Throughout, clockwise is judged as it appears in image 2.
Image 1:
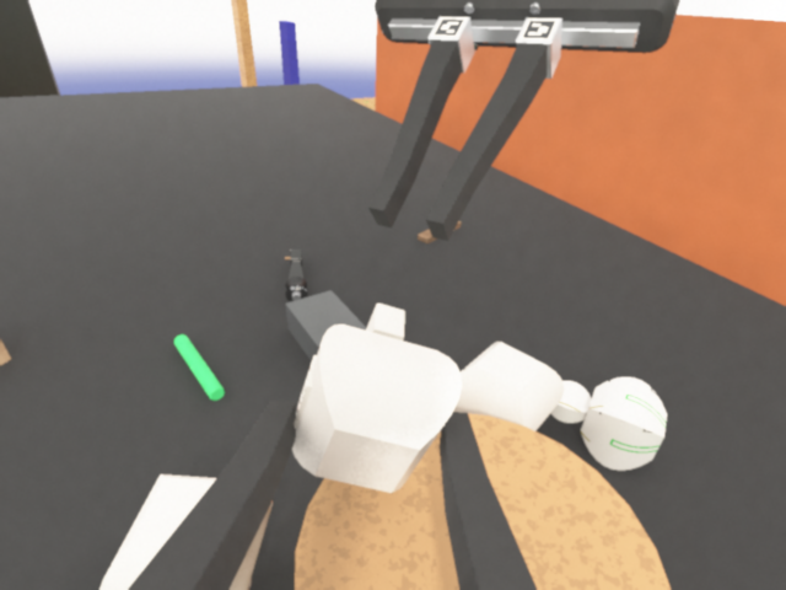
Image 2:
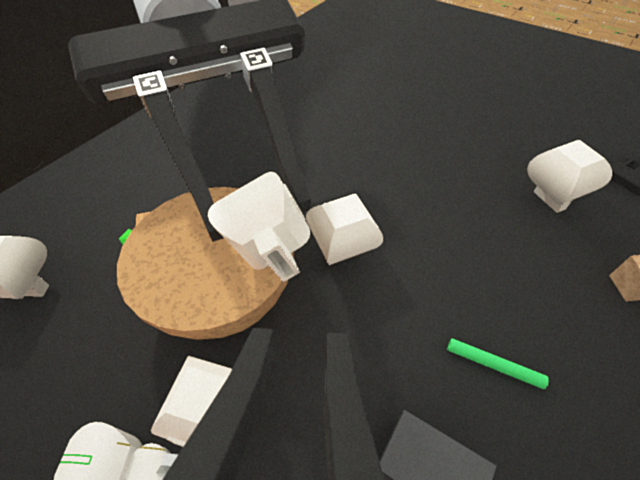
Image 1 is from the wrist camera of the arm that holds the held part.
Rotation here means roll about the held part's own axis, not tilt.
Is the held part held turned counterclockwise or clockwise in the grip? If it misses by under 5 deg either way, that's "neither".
counterclockwise
